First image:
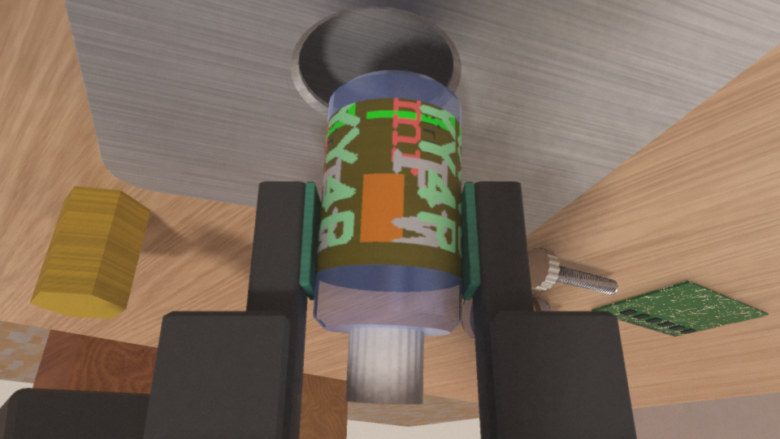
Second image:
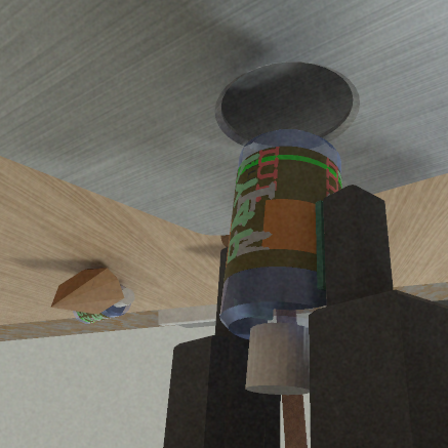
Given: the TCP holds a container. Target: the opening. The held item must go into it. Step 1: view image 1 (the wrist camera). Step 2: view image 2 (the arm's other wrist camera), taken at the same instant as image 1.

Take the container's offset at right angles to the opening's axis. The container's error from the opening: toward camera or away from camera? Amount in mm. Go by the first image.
Toward camera, 4 mm.

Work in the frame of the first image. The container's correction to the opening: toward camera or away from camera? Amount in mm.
Away from camera, 4 mm.

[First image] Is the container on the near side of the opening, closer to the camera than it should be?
Yes

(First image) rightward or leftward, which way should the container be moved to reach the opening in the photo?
leftward

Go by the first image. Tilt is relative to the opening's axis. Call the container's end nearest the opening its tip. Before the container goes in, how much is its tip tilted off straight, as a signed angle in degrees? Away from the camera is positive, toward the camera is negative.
-11°

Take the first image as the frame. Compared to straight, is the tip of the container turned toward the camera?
Yes

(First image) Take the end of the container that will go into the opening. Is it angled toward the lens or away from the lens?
Toward the lens

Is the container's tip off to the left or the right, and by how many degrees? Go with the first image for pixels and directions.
The right, 2°

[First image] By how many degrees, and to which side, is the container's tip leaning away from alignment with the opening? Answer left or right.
2 degrees, right

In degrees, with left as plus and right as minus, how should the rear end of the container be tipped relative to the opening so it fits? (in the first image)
-2°
